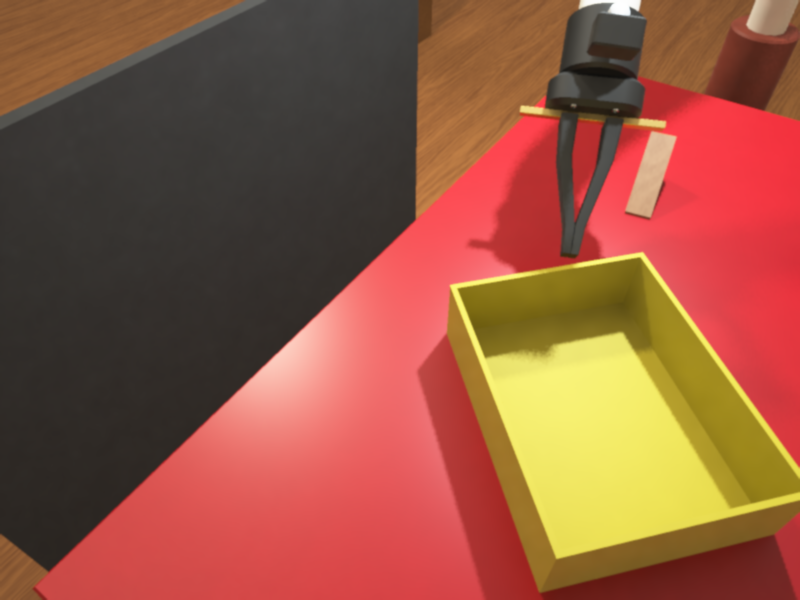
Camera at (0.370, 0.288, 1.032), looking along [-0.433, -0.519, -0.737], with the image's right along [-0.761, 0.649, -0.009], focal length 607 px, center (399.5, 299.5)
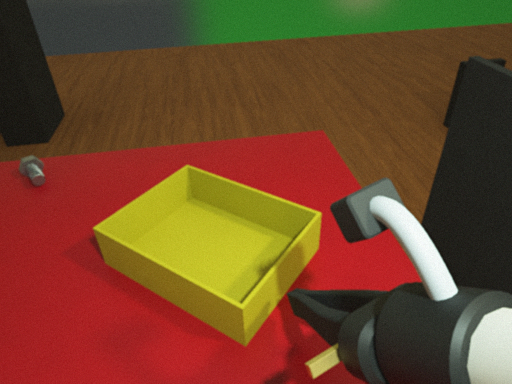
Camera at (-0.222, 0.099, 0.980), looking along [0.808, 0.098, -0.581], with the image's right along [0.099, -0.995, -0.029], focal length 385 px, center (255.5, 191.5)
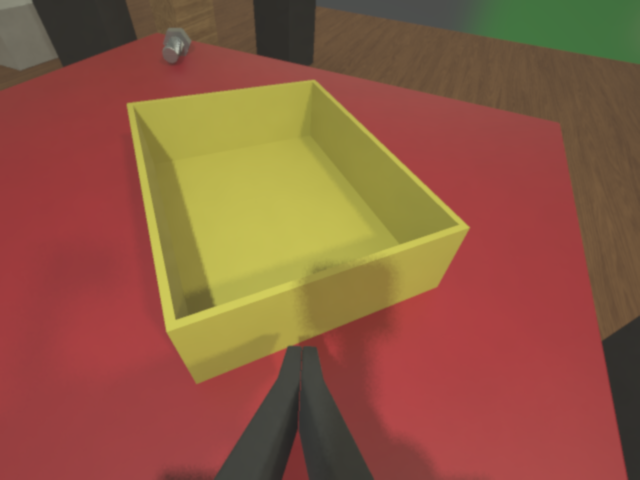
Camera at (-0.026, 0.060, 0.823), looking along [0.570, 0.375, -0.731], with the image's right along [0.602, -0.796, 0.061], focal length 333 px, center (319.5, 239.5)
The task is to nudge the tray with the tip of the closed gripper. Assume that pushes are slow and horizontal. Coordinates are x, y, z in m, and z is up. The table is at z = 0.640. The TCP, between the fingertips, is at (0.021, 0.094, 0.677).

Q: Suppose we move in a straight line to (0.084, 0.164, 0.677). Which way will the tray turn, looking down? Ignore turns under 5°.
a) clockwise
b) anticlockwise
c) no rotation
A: c

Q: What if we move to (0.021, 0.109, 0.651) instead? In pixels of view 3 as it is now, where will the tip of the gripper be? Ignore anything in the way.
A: (276, 371)

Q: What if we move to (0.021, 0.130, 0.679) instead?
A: (241, 321)

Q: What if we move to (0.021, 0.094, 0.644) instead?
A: (299, 395)

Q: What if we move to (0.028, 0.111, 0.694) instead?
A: (280, 316)
